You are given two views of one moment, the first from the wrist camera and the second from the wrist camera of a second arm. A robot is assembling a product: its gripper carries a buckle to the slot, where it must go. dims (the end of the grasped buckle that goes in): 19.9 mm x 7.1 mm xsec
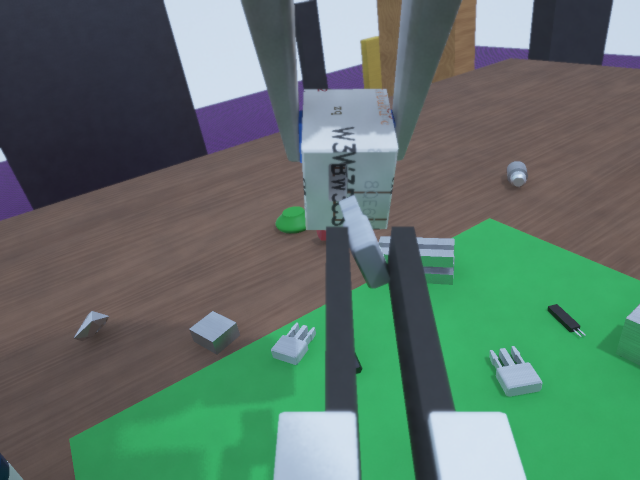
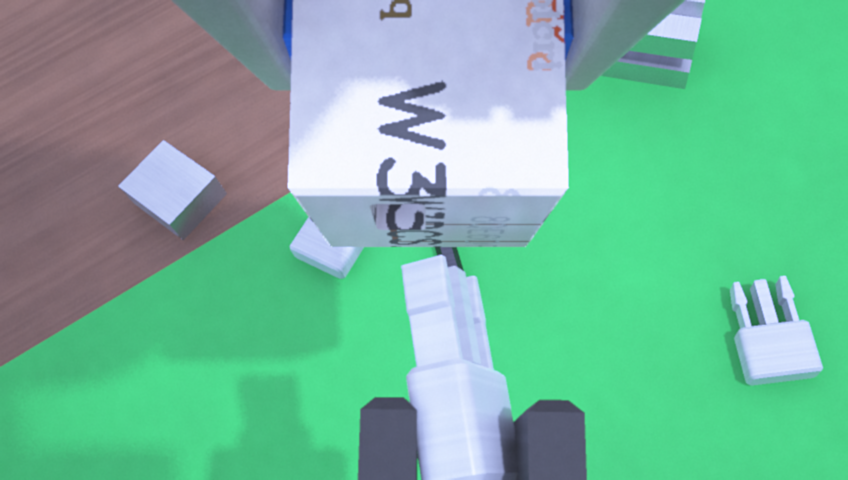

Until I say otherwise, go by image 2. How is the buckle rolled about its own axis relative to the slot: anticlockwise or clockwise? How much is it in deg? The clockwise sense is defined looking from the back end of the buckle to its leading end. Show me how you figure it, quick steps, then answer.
Across its leading end, its midline runs from [421, 277] to [460, 266]
Matched to the slot, that would run from [420, 275] to [461, 268]
So it's rolled about 21° anticlockwise
So: Anticlockwise, 21 degrees
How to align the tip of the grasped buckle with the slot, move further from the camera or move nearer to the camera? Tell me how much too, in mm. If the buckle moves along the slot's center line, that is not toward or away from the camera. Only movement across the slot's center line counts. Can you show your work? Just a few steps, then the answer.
Image 2: leading end at [440, 272], slot at [399, 218]
Image 1: leading end at [353, 213], slot at [338, 183]
Let g be the gap along the axis, d the offset away from image 2's camera, and s the offset to the right in image 2
s ≈ 6.7 mm
In image 2 it looks 9.0 mm out along the axis: 0.98 g + 0.19 d = 9.0
In image 1 it looks 13.4 mm out along the axis: 0.65 g + 0.76 d + 0.05 s = 13.4
Solving: g = 7.0 mm, d = 11.2 mm
So: Nearer, 11.2 mm
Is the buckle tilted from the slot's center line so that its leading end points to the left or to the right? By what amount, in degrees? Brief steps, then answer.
Leading end at [440, 272]
30 mm back along its center line: [471, 453]
If it were straight, that would be at [441, 455]
The difference has a component of 28.5 px to the right
At about 6.26 px/mm, that's 28.5 / 6.26 = 4.6 mm
Its back end leans asin(4.6 / 30) = 9° that way, so its leading end points to the left
So: Left, 9 degrees
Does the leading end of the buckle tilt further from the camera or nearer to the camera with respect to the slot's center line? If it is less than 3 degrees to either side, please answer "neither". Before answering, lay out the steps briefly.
If it were straight, the buckle would be seen about 83° from end-on
It's seen about 74° from end-on
Its back end leans 83 - 74 = 9° nearer to the camera, so its leading end points further from the camera
So: Further
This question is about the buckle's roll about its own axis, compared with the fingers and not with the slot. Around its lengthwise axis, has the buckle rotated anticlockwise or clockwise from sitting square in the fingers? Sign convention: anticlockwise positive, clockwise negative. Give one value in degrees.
22
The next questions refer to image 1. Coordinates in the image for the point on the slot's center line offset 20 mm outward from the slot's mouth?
[339, 216]
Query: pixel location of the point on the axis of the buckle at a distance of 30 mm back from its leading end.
[370, 259]
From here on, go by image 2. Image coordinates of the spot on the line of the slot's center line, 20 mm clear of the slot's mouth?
[398, 346]
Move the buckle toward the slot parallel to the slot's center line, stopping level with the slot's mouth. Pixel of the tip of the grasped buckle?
[440, 230]
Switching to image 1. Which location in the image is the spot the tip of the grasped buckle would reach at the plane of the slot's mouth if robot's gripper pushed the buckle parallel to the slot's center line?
[352, 202]
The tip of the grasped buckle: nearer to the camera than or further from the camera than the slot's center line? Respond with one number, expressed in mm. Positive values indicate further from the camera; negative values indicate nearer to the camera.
11.8
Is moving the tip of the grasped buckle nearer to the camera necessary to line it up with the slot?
Yes
